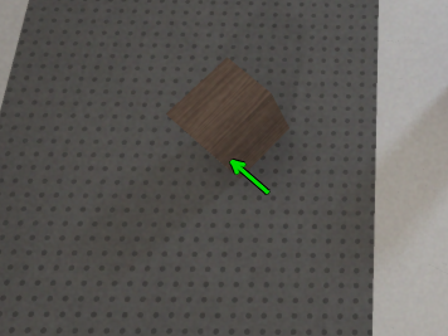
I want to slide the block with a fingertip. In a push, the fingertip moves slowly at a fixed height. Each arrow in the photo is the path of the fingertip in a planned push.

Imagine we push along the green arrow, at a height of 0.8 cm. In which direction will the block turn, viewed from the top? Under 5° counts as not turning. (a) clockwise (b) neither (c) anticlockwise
a
